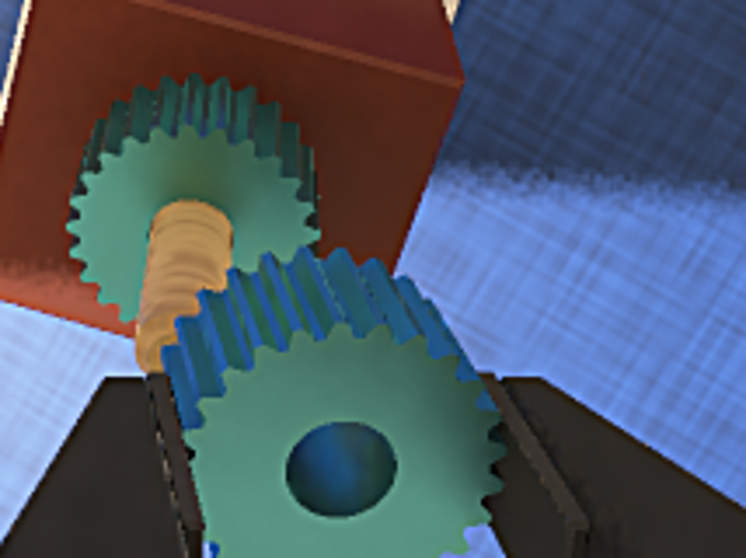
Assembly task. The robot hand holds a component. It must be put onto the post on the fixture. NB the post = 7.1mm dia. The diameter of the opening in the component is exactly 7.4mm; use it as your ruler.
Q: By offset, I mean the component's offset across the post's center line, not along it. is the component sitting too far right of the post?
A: yes
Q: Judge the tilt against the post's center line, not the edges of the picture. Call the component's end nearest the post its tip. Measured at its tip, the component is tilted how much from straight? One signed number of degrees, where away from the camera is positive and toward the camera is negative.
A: +4°
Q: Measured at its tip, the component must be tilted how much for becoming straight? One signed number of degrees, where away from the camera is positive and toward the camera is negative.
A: -4°
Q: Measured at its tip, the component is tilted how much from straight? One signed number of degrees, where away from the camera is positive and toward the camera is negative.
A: +4°
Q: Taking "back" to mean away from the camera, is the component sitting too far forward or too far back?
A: too far forward
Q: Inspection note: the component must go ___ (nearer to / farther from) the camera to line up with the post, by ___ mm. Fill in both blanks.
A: Farther from, 0.9 mm
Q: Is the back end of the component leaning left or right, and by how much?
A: Right, 12°
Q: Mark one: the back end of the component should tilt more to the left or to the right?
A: left
